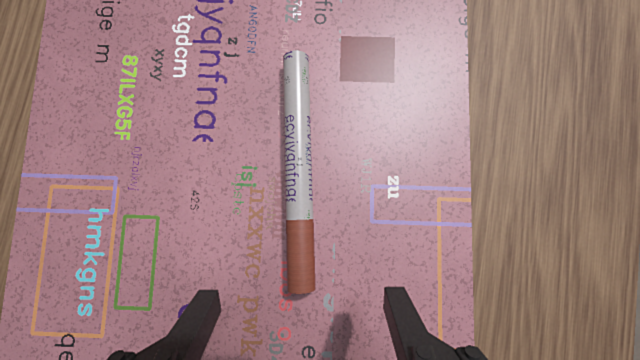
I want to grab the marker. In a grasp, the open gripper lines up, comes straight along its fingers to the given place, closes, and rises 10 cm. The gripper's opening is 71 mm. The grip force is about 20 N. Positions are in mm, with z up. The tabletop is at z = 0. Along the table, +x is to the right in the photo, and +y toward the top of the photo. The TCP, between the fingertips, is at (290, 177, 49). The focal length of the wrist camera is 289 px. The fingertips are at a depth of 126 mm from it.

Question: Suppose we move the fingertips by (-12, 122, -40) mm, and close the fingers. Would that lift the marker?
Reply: Yes.

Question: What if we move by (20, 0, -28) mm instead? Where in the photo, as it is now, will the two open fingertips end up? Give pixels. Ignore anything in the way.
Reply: (276, 284) and (410, 282)

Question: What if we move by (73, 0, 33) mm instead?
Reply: (410, 333) and (635, 330)

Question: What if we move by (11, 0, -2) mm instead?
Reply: (246, 299) and (407, 296)

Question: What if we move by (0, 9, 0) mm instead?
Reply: (220, 279) and (383, 277)

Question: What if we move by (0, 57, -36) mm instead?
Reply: (245, 178) and (368, 176)
